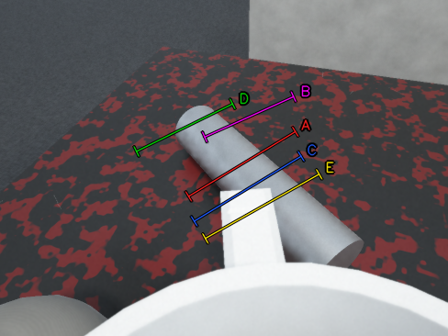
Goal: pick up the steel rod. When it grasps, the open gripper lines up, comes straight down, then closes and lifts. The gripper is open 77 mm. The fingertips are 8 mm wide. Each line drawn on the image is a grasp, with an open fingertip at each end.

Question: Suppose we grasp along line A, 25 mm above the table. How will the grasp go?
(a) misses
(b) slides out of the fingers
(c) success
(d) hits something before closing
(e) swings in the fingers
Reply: b
